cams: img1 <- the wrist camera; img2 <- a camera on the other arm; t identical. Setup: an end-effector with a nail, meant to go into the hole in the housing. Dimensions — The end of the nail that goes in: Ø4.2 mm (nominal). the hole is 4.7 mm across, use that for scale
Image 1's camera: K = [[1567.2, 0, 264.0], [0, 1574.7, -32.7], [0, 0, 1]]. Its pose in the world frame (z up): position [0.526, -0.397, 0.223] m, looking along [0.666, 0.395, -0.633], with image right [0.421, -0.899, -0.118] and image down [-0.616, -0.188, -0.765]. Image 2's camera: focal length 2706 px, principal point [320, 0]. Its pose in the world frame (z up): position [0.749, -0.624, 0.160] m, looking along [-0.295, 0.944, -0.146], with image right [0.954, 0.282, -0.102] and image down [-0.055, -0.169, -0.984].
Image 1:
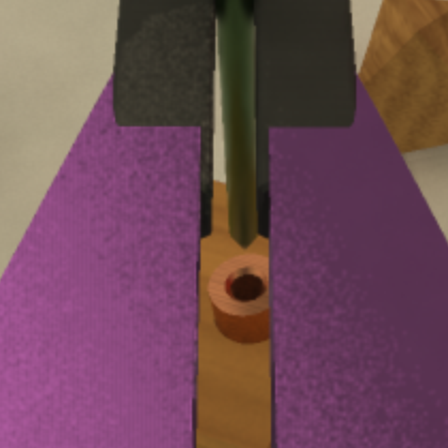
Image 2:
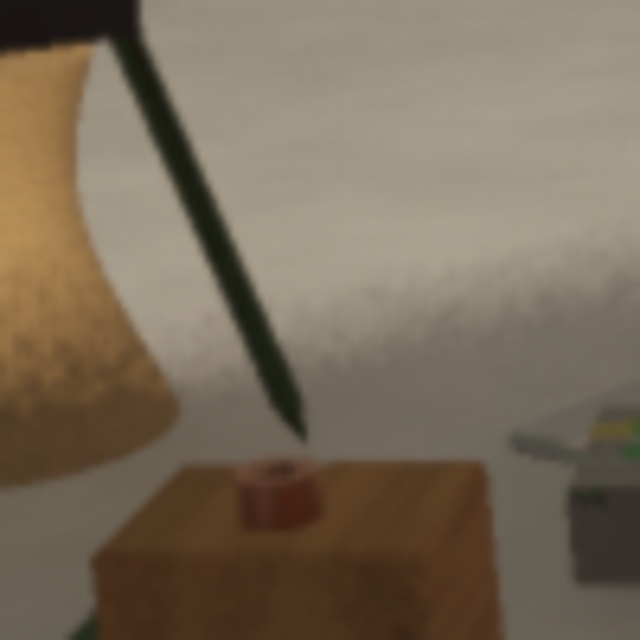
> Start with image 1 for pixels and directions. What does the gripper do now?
Tilt the nail's upper end 3° left and 18° farther from the camera, pivoting on its tip. Shift the nail 0.8 mm left and 3.9 mm closer to the camera. Then guide it straight in.
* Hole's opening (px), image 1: [246, 284]
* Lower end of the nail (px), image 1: [245, 247]
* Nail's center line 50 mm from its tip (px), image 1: [237, 68]
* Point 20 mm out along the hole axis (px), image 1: [227, 185]
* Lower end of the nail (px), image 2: [305, 442]
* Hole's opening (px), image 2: [276, 470]
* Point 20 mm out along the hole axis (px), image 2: [259, 314]
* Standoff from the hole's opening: 3.0 mm
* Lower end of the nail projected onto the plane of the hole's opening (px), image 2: [307, 465]
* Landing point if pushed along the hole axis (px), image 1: [247, 261]
